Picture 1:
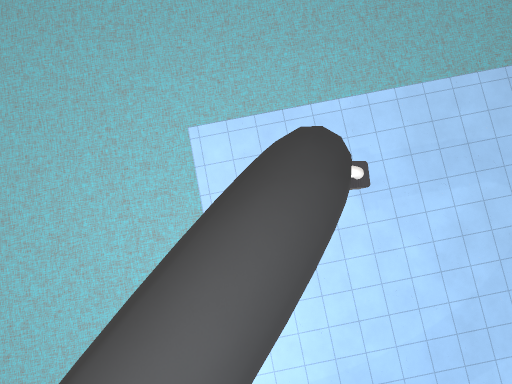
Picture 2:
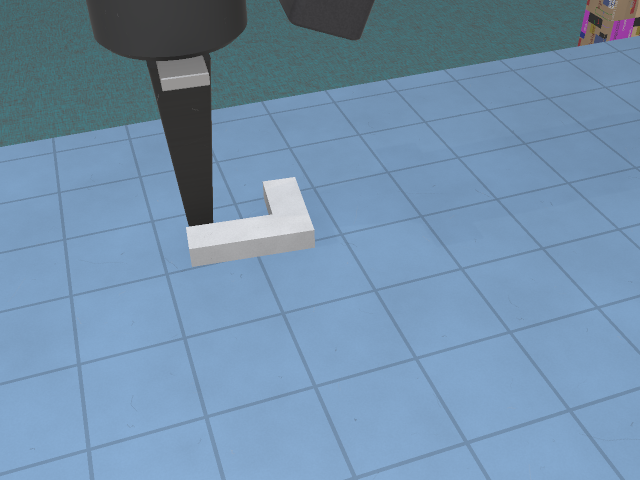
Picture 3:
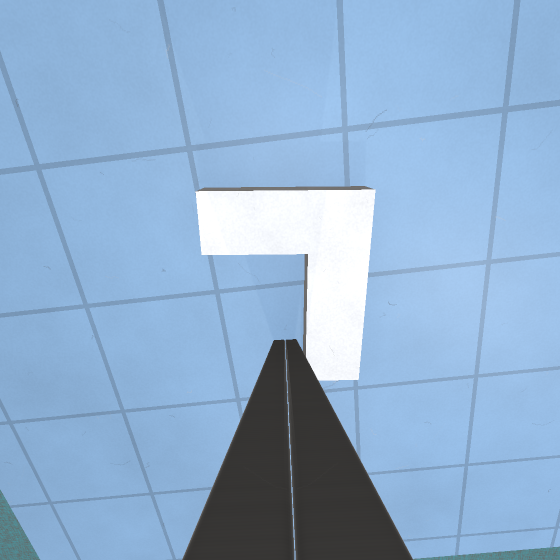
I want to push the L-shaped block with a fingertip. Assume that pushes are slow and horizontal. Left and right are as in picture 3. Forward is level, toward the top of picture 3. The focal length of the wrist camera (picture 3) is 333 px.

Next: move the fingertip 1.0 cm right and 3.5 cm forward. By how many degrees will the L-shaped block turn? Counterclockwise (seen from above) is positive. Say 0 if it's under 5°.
11

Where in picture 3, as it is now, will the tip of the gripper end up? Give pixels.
[315, 266]

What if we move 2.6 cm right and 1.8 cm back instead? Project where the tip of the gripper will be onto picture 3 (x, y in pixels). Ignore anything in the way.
[349, 389]
